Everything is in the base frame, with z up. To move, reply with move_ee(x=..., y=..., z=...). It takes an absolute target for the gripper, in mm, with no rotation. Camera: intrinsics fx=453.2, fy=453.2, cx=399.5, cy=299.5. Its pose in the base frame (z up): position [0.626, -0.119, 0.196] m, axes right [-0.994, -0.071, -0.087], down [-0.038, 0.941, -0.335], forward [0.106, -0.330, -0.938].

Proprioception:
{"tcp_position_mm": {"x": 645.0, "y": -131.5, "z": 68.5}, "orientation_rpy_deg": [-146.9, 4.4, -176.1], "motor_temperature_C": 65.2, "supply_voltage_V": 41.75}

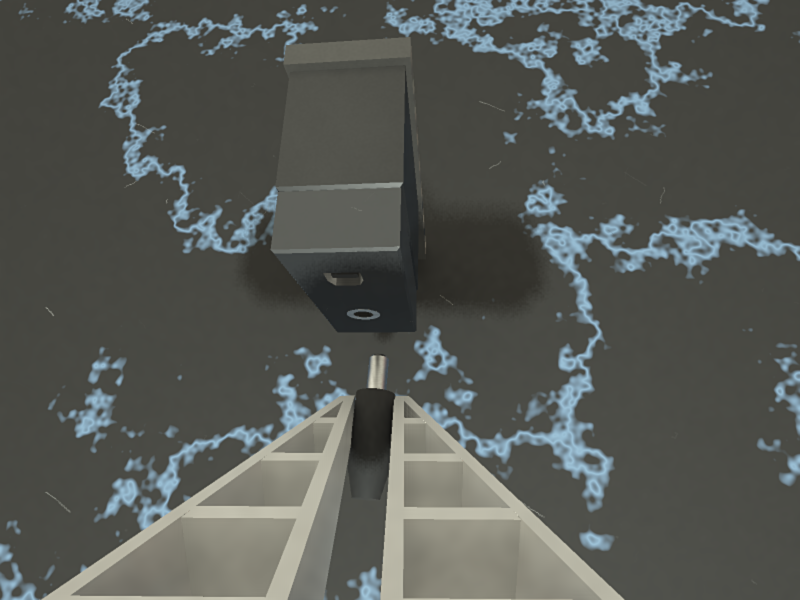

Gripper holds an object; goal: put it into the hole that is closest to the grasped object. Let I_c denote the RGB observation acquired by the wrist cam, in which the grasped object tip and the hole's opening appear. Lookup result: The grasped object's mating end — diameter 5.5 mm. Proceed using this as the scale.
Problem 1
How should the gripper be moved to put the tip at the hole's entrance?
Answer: move_ee(x=650.9, y=-143.9, z=67.9)
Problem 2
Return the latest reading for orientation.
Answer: [-146.9, 4.4, -176.1]
